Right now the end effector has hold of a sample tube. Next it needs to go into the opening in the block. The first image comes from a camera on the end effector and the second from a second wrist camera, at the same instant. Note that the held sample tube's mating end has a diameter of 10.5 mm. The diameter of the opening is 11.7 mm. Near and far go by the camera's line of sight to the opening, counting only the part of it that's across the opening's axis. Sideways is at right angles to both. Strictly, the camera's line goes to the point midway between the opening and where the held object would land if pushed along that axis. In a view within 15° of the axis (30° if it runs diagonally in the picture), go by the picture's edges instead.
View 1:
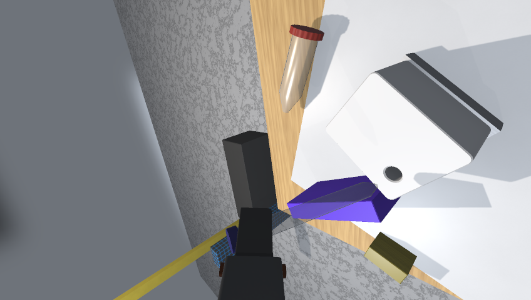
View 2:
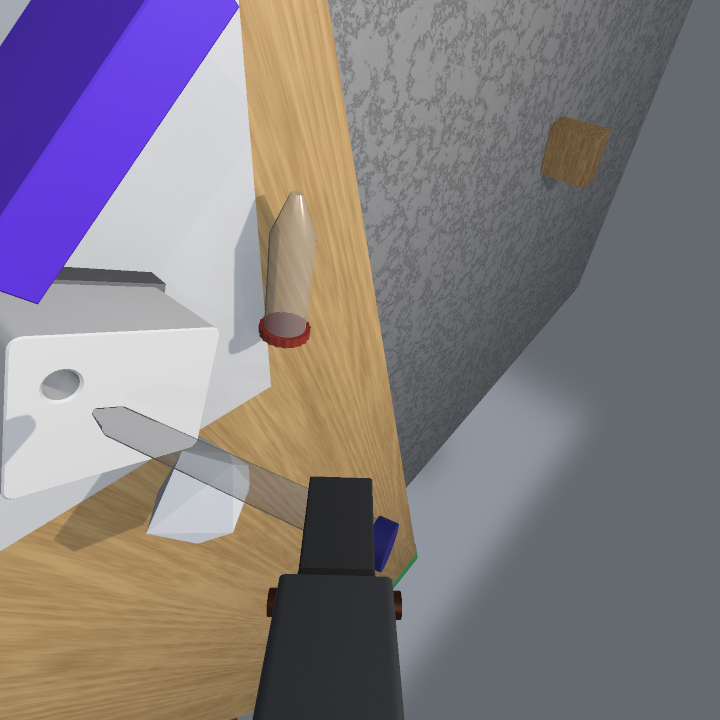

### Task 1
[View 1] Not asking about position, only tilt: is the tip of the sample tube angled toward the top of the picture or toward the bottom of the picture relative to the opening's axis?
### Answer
Down

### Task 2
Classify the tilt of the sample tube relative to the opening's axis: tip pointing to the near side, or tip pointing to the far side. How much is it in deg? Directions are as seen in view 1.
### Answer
3° to the near side
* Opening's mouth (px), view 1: (392, 174)
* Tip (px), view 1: (376, 185)
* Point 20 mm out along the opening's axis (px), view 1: (379, 186)
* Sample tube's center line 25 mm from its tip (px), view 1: (348, 196)
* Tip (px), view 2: (95, 412)
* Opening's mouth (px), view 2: (62, 386)
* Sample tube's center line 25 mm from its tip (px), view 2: (154, 438)
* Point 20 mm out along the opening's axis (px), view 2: (87, 415)
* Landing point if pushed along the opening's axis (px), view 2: (69, 383)
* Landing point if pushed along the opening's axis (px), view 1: (389, 172)

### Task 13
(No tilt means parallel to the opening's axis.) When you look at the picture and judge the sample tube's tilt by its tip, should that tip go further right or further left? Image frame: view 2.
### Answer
The tip should go further right.

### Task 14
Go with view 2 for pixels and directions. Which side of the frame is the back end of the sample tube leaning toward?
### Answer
Right

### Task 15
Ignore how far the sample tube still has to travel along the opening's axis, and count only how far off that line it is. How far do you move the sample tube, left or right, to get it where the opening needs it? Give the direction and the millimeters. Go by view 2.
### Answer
2.2 mm left

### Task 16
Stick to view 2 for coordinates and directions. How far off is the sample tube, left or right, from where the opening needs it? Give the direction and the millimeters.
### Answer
2.2 mm right
